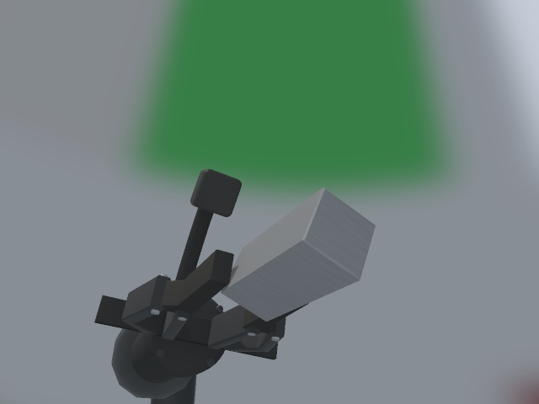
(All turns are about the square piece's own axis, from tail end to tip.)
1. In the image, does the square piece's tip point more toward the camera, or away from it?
toward
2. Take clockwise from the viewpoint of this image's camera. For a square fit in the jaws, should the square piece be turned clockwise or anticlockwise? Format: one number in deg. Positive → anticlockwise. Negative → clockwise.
17
